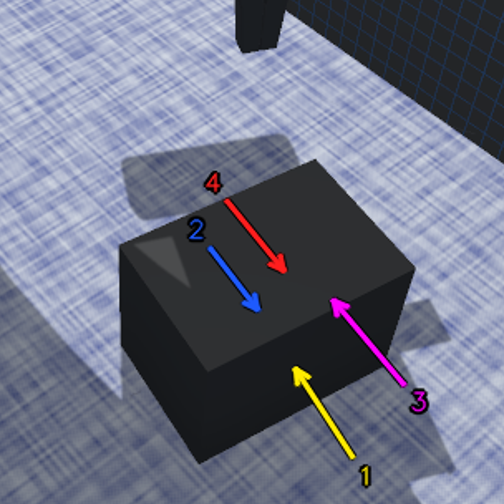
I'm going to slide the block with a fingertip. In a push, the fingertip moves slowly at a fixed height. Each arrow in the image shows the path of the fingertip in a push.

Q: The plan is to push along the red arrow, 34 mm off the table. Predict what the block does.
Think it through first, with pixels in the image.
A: The push goes from (226, 201) to (283, 270).
In the image, it goes mostly down.
The center of mass is at (258, 309).
The push's line passes right of the center of mass.
Pushing down, right of the center of mass, turns it clockwise.
Answer: It slides, and turns clockwise by about 20° (seen from above).
